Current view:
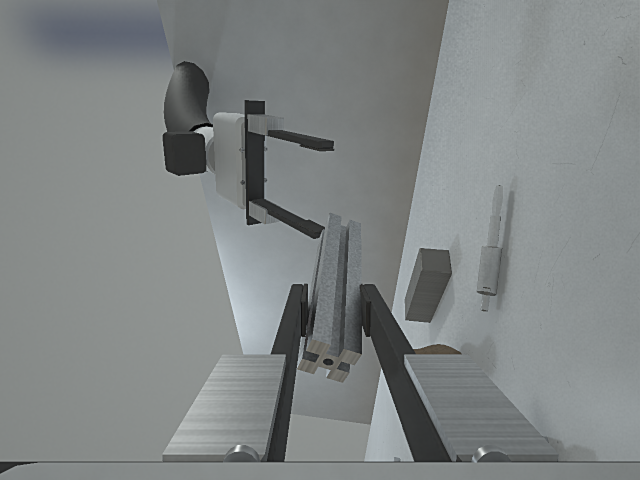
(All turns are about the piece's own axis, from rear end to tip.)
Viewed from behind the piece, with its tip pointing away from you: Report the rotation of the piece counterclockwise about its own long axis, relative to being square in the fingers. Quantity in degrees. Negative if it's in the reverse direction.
-19.1
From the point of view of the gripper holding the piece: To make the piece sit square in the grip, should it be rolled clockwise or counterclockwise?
Counterclockwise
